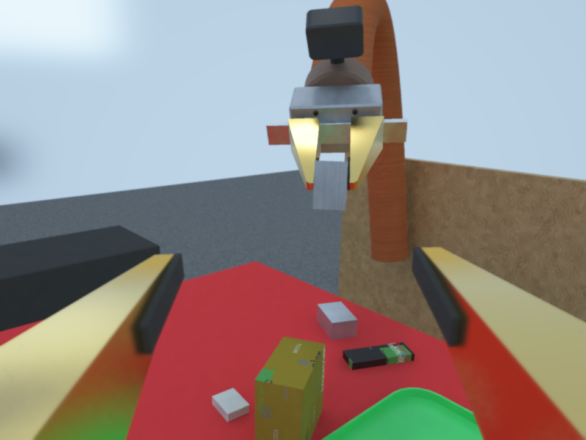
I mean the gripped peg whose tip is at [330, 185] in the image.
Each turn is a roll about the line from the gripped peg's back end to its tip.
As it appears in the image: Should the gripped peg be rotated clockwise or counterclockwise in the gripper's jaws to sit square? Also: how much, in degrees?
3° counterclockwise
